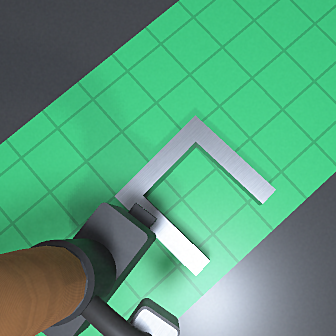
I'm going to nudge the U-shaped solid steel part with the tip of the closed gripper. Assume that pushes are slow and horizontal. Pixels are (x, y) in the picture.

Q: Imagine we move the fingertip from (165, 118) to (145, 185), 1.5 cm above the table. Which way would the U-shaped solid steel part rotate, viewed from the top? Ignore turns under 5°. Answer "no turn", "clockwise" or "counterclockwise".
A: counterclockwise
